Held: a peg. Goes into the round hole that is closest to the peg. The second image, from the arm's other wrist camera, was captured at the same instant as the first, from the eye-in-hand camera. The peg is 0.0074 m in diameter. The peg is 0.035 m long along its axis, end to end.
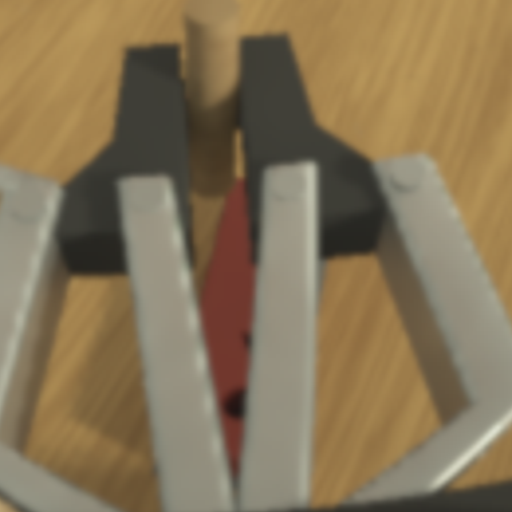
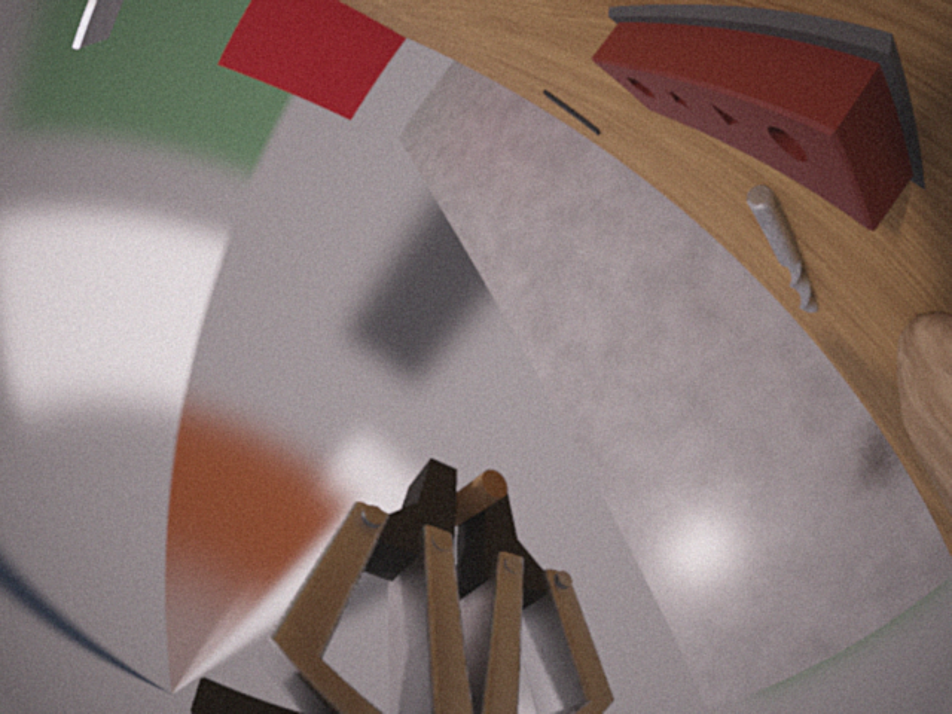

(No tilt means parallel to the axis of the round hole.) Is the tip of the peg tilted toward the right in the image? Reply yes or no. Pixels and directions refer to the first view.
no

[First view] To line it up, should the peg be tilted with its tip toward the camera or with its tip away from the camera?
Tilt it 5° with its tip away from the camera.

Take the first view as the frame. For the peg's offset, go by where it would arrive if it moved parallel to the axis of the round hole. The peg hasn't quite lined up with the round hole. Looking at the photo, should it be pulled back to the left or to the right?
It should be pulled back to the right.

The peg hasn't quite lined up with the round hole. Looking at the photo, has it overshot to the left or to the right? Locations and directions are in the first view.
It has overshot to the left.
